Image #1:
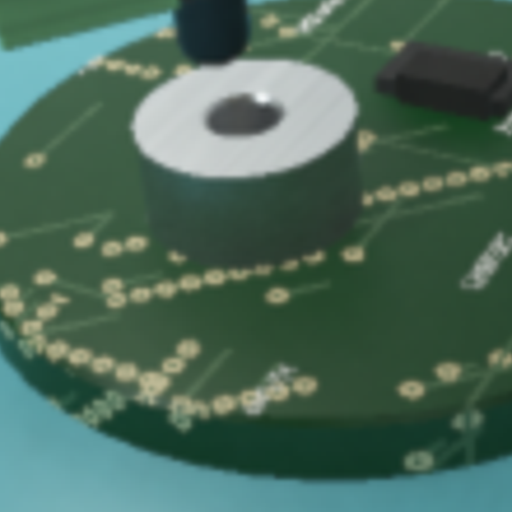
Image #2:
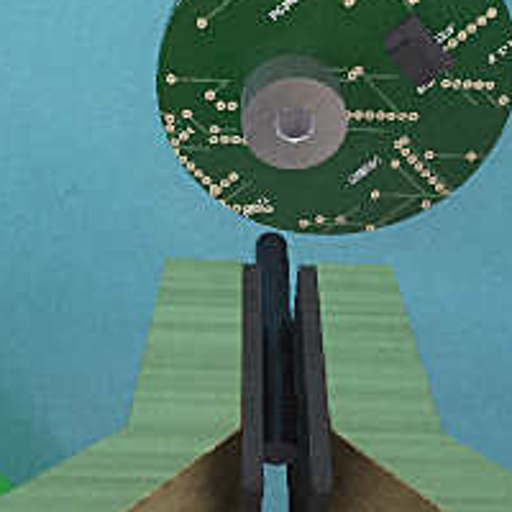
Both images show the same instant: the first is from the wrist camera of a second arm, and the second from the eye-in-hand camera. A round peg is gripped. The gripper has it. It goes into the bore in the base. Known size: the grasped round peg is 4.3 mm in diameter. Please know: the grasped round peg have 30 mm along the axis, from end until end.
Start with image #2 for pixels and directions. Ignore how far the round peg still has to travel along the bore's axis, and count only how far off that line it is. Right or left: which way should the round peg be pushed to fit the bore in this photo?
It should be pushed to the right.
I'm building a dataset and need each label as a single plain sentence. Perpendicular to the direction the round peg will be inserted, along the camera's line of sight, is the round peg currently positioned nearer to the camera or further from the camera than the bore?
It is positioned further from the camera.
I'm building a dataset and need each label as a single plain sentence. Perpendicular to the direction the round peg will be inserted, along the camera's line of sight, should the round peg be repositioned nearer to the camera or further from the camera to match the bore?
It should be repositioned nearer to the camera.
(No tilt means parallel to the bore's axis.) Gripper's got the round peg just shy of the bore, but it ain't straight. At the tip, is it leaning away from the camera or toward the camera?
Toward
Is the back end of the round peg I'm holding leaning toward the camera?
No.
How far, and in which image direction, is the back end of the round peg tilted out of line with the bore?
3° to the left
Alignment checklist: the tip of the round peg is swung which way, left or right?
right
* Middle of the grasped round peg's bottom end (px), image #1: (216, 59)
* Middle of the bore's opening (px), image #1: (243, 115)
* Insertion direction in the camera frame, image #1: [0.15, 0.87, 0.47]
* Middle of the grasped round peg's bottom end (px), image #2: (270, 236)
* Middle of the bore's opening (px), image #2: (295, 124)
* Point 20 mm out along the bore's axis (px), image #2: (309, 212)
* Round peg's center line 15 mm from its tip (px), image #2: (273, 333)
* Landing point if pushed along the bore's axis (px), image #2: (266, 189)
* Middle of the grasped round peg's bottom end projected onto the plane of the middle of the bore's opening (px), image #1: (236, 213)
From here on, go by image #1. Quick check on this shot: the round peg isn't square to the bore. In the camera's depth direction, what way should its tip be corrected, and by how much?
Toward the camera, 9°
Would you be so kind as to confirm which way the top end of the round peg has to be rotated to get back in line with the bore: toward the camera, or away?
Away
